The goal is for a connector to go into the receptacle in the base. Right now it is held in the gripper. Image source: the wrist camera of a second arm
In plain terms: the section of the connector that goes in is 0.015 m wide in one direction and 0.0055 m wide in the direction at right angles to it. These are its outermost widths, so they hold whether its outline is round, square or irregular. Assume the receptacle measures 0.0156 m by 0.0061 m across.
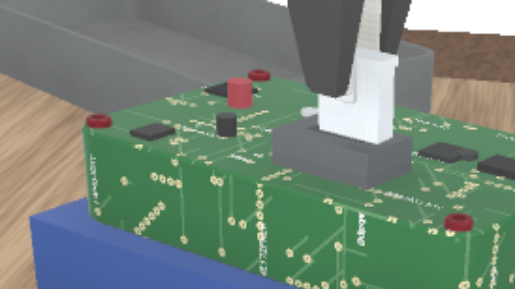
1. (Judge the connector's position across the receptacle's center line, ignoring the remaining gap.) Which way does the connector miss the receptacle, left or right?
right
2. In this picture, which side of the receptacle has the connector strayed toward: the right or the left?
It has strayed toward the right.
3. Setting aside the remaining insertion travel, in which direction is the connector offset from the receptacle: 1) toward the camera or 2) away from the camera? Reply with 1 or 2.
1
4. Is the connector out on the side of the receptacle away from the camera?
No
